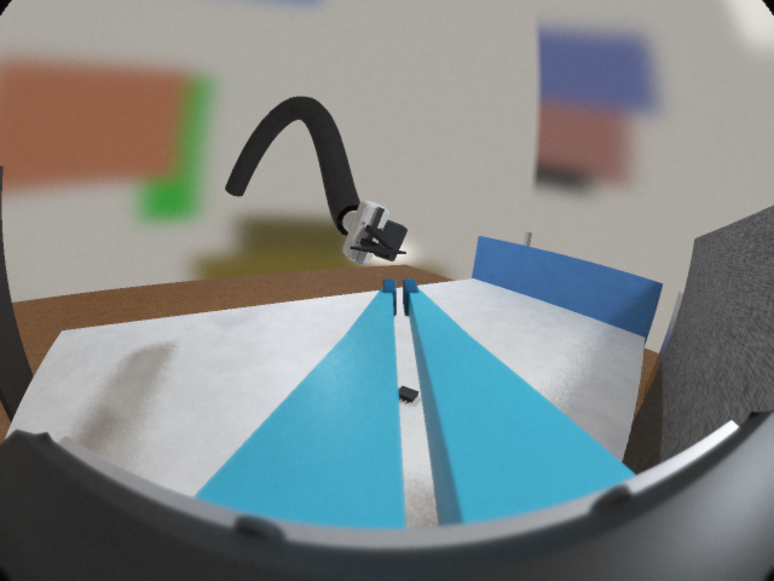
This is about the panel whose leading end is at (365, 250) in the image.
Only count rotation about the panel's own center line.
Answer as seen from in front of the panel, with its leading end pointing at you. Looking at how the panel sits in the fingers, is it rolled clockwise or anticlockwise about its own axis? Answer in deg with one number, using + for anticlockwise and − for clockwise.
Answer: +16
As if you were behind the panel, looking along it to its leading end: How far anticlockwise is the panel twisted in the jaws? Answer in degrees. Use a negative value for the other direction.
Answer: -16
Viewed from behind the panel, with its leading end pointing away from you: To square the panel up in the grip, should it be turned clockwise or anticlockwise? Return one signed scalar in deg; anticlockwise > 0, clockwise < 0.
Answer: +16
